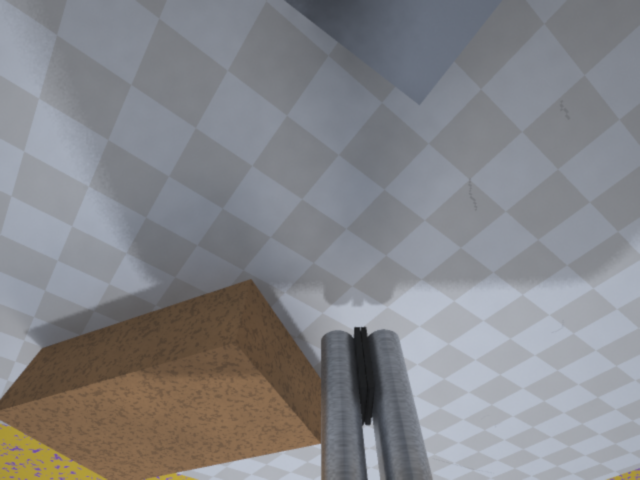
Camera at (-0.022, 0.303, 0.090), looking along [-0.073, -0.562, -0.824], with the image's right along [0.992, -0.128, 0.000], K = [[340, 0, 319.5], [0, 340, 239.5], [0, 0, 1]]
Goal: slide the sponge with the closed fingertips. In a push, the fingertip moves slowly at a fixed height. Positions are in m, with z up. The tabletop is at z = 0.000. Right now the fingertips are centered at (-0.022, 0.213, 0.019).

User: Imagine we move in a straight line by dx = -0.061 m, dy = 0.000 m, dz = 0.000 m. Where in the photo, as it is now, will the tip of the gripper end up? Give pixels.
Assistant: (176, 360)

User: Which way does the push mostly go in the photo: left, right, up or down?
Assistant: left

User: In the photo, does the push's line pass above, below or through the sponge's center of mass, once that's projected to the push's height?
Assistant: Above it

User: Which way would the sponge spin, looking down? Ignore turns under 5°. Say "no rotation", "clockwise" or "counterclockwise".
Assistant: counterclockwise
